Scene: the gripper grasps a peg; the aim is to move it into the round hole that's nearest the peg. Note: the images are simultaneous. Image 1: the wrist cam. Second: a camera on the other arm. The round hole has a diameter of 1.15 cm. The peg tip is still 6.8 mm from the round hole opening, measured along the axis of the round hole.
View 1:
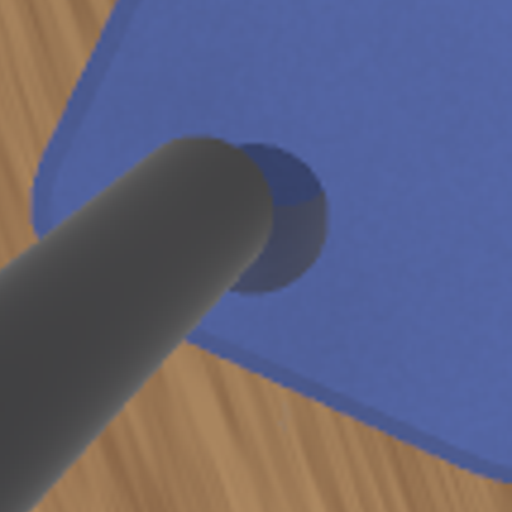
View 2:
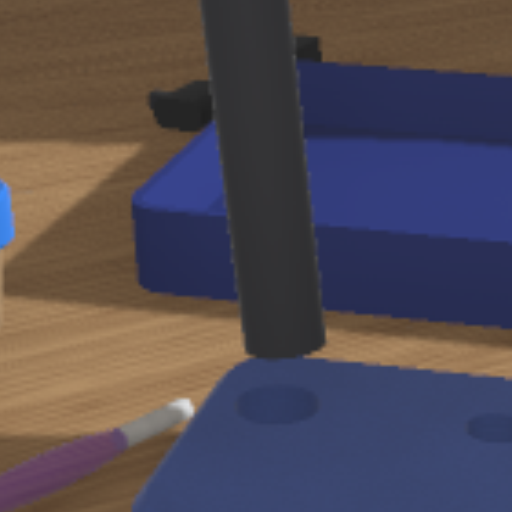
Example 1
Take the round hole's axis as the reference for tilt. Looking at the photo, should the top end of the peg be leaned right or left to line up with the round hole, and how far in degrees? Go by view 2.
Right, 5°
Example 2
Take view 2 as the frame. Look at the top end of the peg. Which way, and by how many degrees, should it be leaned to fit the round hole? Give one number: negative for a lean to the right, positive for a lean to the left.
-5°
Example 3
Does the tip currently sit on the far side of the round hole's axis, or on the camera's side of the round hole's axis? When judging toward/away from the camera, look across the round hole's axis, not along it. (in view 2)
Far side
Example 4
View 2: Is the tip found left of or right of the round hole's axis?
Right
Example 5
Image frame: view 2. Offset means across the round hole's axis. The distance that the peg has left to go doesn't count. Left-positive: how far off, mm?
-1 mm
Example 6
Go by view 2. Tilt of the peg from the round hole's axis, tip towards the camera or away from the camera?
Towards
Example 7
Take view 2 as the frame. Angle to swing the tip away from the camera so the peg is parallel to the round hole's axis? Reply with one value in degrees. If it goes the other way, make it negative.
8
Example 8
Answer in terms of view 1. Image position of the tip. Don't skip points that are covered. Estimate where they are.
(199, 209)
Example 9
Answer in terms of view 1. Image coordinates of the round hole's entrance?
(253, 218)
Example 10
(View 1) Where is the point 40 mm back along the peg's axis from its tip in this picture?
(27, 370)
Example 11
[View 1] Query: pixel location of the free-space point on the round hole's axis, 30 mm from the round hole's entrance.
(219, 300)
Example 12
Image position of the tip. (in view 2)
(285, 346)
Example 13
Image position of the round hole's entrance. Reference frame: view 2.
(277, 404)
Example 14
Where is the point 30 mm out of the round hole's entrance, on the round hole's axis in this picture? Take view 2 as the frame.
(269, 190)
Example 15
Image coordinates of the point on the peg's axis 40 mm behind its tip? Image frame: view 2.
(249, 39)
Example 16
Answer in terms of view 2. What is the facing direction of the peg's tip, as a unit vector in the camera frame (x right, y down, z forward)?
[0.08, 0.93, 0.36]
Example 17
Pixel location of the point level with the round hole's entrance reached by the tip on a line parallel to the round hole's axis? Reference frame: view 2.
(287, 391)
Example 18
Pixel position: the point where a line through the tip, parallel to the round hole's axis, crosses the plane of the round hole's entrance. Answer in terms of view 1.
(207, 194)
